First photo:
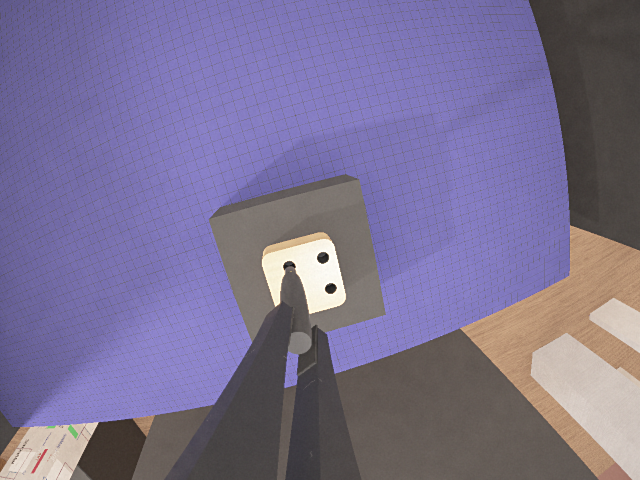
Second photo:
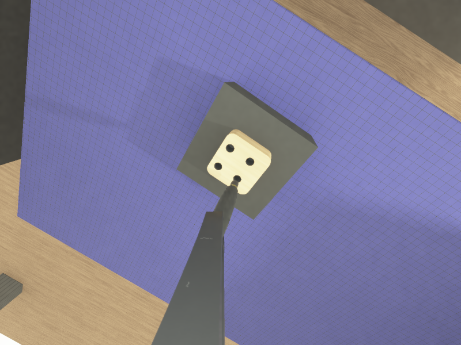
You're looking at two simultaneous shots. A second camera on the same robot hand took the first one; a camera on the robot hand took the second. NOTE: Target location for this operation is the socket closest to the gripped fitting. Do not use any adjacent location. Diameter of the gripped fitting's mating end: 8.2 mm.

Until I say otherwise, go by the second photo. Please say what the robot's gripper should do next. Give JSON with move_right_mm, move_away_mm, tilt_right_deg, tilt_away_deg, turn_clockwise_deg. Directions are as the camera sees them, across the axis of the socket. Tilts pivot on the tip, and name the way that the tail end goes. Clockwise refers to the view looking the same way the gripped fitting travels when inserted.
{"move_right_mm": 0.4, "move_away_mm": -0.2, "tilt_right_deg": 0, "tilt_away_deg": 0, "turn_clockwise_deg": 0}
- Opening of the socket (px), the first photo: (289, 266)
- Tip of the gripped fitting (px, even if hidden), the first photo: (290, 271)
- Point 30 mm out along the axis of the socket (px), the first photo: (291, 282)
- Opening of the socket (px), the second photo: (237, 179)
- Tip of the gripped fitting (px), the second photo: (234, 183)
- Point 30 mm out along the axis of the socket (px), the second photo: (231, 191)
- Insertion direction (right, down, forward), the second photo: [0.20, -0.39, 0.90]
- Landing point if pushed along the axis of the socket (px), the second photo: (236, 179)
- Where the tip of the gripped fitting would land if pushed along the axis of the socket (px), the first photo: (289, 266)
